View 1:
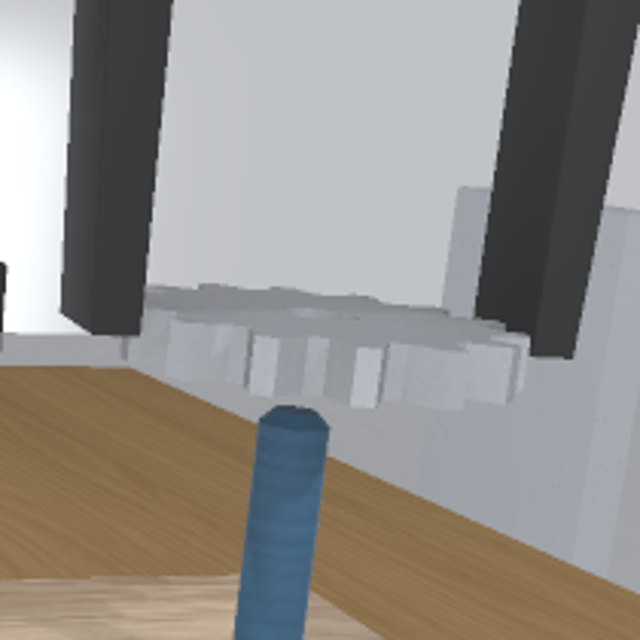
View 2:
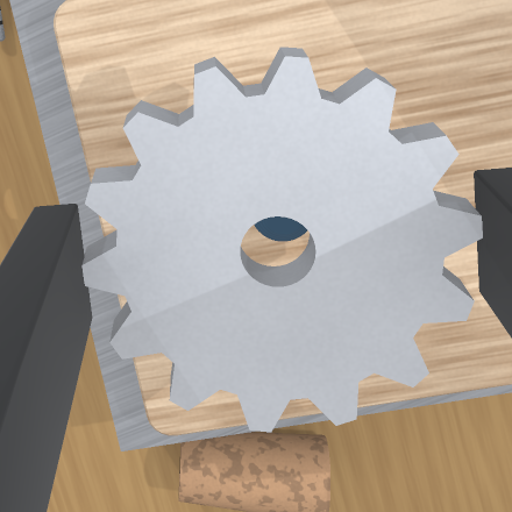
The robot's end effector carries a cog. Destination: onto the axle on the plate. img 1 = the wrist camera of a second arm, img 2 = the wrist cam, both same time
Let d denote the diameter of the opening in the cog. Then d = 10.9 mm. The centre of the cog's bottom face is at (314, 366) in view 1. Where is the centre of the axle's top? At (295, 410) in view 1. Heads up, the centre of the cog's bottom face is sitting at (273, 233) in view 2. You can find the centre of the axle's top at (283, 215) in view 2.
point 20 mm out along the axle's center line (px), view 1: (312, 272)
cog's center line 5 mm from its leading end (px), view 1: (319, 331)
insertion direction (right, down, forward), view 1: [-0.09, 0.97, 0.23]
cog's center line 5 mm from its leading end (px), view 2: (276, 245)
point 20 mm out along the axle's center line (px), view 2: (297, 266)
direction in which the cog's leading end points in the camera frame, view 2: [0.09, -0.19, 0.98]
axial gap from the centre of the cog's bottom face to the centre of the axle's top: 6 mm
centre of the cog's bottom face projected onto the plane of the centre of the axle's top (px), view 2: (270, 218)
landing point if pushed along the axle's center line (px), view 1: (309, 410)

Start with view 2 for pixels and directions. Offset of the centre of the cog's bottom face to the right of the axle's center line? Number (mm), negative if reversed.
-2

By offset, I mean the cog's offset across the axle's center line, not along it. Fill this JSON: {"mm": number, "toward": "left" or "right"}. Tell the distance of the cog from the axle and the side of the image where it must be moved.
{"mm": 2, "toward": "right"}

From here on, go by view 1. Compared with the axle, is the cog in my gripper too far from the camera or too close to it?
It's too far from the camera.

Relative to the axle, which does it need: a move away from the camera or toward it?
toward

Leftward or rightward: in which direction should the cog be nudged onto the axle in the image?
Leftward
